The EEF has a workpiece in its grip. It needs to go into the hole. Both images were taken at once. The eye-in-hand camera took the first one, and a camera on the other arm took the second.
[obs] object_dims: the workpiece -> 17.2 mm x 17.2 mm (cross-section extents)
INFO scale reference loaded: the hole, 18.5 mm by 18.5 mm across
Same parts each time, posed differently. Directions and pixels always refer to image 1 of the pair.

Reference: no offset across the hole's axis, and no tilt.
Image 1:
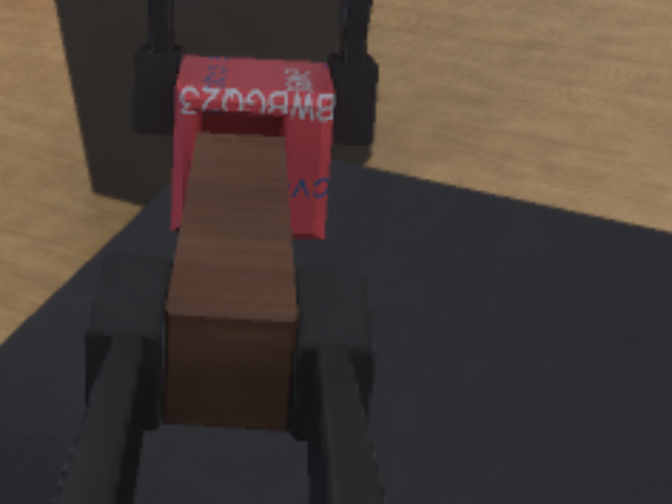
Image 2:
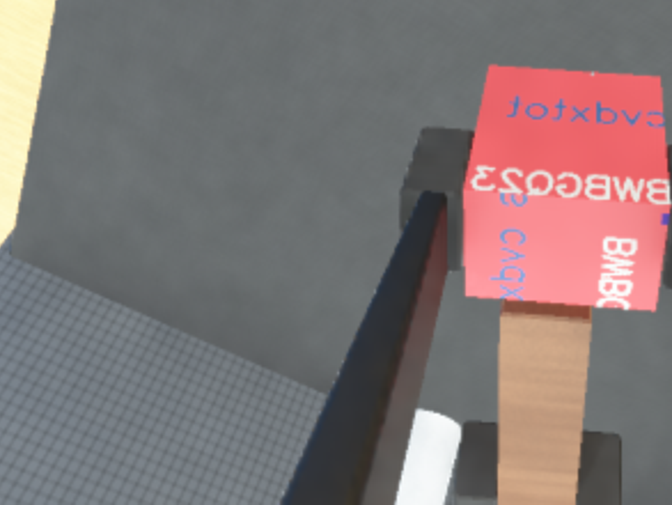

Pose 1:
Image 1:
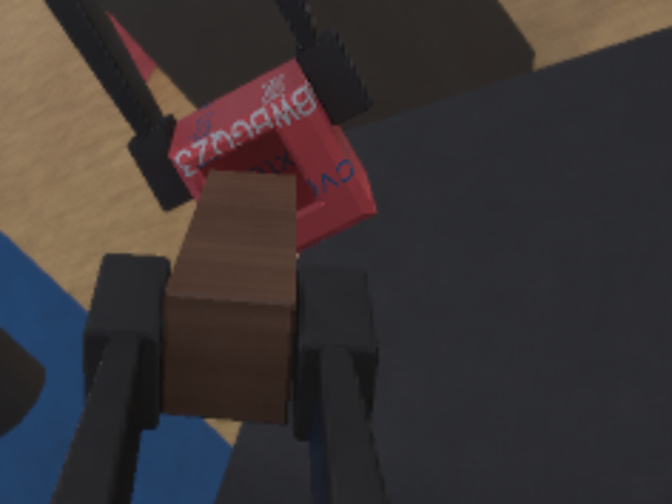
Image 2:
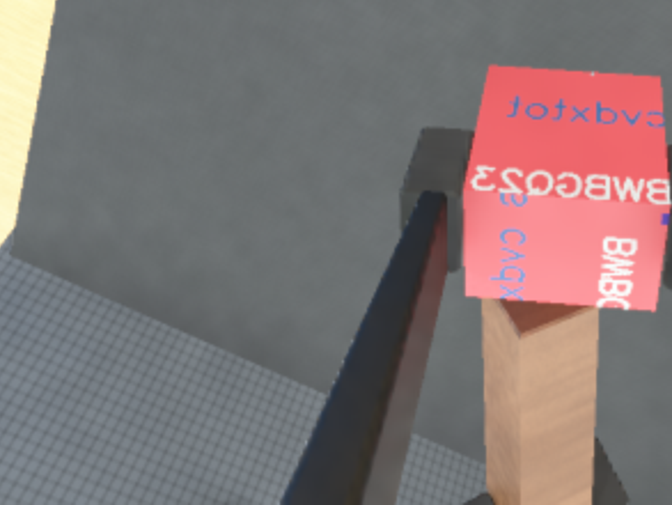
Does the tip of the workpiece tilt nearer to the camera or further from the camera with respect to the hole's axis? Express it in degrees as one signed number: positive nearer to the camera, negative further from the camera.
-8

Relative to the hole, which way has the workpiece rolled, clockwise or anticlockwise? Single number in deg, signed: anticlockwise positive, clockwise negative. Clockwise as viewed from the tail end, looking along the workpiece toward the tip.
-32

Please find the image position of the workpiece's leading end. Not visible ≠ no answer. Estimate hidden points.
(250, 214)

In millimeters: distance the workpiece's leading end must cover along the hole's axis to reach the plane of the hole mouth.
12.8 mm

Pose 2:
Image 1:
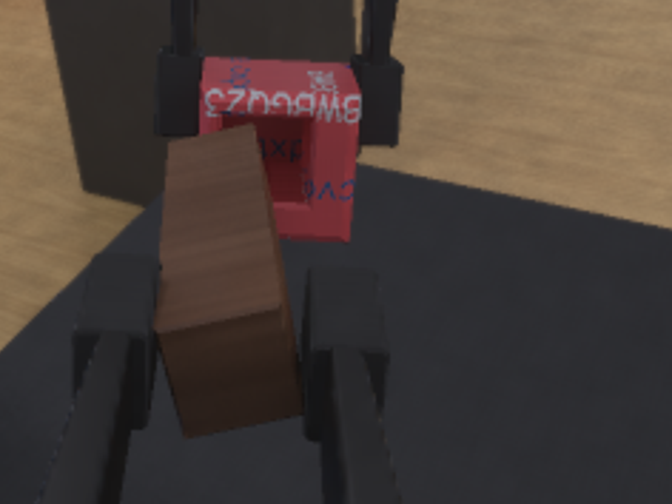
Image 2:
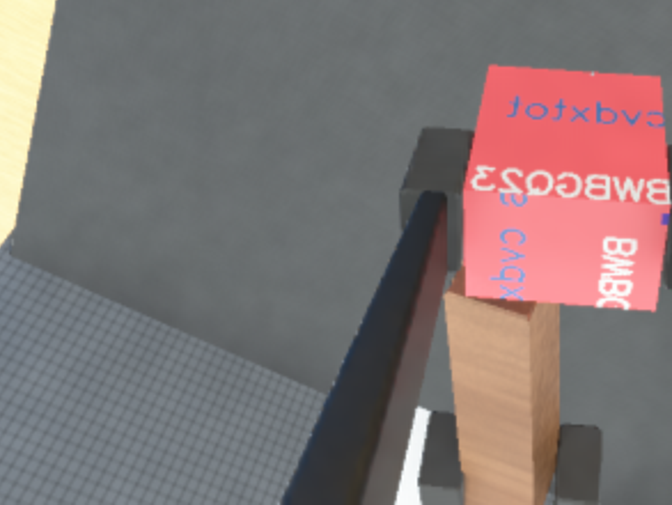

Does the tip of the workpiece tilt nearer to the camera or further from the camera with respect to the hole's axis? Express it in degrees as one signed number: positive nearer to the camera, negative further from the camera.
0

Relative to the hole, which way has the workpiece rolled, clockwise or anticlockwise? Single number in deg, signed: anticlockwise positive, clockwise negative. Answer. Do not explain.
16

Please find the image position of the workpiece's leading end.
(221, 171)

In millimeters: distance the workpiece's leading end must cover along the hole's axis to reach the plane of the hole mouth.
7.7 mm

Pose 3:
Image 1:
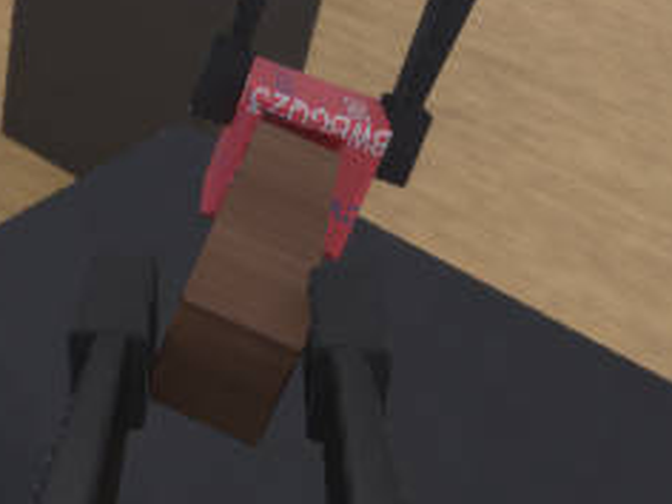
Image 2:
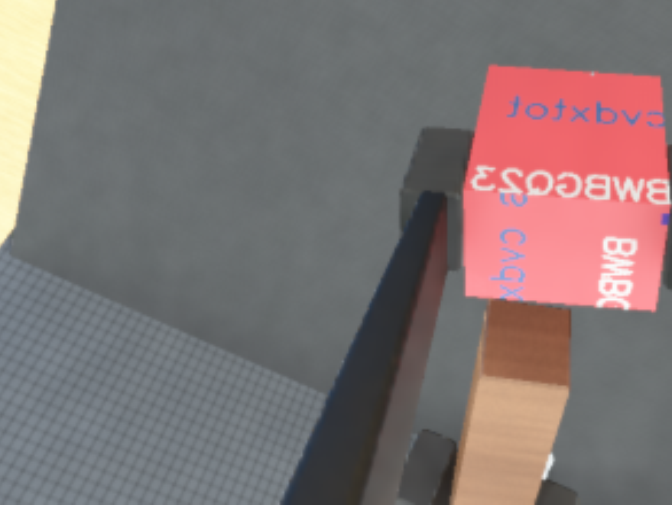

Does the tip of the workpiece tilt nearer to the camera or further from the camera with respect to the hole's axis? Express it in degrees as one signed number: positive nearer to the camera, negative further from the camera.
0

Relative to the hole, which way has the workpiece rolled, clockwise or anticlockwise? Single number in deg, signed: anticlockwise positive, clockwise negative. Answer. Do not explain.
-2

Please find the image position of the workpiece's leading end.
(284, 173)

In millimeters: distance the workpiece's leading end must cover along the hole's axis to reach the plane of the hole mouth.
21.0 mm
